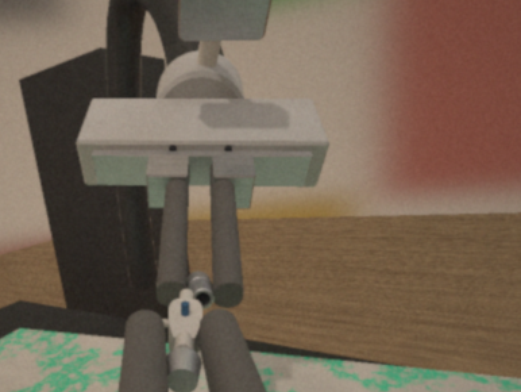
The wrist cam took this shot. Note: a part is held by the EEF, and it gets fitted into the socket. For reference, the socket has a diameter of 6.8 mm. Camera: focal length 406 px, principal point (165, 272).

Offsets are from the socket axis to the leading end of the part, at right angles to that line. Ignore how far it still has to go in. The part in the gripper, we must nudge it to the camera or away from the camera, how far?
Away from the camera, 4.2 mm.
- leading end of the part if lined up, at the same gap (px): (203, 299)
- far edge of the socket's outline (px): (204, 305)
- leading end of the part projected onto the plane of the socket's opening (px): (186, 294)
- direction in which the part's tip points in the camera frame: [0.07, -0.38, 0.92]
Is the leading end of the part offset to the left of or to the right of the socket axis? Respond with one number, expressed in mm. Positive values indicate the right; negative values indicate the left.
-6.7
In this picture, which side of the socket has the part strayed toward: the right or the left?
It has strayed toward the left.
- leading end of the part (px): (186, 294)
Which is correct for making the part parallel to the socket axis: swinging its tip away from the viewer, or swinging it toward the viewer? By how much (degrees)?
away, 5 degrees
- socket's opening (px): (203, 299)
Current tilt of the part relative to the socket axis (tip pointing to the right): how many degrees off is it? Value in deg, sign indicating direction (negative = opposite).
6
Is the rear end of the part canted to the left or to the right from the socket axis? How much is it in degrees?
left, 6 degrees
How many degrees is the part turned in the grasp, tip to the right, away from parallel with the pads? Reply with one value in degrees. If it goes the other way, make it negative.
6
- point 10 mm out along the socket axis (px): (205, 307)
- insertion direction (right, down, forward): [-0.01, -0.27, 0.96]
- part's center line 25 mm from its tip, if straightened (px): (190, 315)
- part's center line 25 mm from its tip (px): (185, 322)
